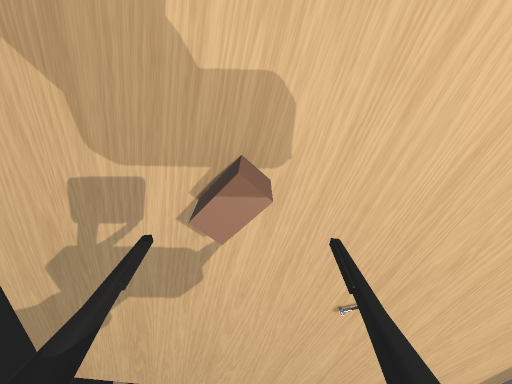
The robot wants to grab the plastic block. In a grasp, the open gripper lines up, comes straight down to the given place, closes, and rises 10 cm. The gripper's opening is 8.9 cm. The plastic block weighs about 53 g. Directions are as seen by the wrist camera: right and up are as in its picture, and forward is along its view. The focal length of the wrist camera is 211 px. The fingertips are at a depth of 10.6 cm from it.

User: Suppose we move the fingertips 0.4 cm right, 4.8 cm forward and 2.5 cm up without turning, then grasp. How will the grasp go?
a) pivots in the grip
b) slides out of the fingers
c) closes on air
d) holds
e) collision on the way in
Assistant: b
